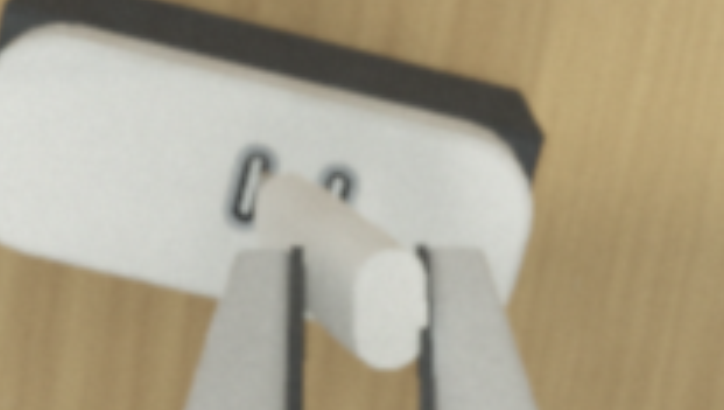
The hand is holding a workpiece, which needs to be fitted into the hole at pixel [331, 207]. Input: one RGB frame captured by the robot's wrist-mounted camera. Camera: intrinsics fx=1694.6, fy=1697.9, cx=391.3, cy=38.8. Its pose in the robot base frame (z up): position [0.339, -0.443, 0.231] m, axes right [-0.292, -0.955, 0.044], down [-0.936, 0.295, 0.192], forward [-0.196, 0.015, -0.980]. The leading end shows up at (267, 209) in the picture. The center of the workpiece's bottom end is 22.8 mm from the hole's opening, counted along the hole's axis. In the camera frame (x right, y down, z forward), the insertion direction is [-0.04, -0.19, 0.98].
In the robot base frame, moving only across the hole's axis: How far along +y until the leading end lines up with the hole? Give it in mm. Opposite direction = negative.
-4.7
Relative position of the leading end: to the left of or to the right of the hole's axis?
left
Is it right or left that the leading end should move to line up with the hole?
right
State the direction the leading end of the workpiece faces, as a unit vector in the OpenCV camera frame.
[-0.36, -0.14, 0.92]
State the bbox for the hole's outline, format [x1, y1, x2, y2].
[312, 171, 351, 243]
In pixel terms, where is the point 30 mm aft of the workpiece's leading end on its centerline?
(364, 288)
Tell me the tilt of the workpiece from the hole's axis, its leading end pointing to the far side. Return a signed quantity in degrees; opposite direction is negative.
3.0
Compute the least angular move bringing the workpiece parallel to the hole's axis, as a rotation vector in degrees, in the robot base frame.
[-18, 3, 0]
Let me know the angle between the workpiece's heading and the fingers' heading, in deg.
38.1°
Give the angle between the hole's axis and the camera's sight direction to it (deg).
16.7°
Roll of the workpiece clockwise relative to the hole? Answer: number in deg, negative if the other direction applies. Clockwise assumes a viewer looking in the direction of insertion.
-15.5
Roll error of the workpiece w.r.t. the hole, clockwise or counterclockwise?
counterclockwise
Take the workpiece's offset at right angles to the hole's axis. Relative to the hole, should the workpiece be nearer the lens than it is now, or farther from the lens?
Farther
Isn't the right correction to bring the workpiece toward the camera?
No
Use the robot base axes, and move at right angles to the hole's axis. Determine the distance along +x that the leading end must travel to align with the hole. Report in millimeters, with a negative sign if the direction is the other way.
-8.5
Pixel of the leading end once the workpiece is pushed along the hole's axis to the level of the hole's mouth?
(272, 152)
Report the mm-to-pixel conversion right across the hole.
8.4
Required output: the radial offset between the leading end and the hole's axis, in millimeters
9.7 mm
